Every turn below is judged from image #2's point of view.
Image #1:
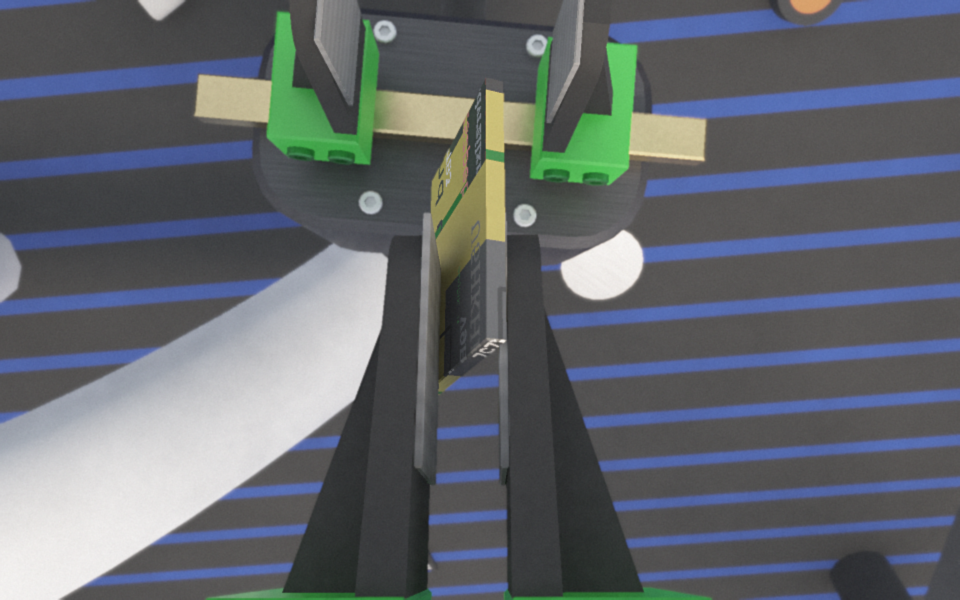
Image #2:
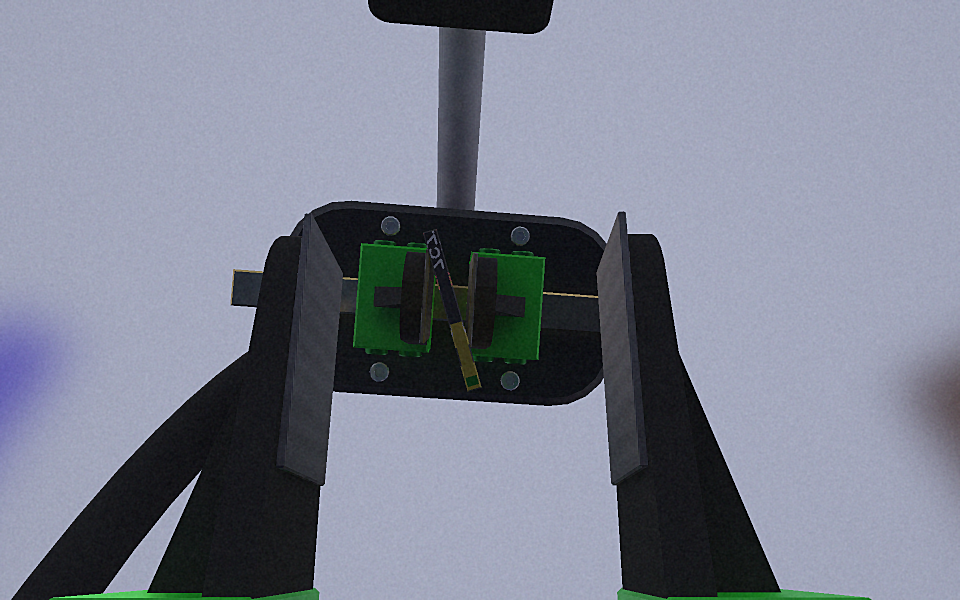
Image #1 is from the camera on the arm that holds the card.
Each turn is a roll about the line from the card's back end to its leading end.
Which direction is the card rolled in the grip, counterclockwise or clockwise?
counterclockwise
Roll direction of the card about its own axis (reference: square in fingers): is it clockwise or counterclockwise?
counterclockwise
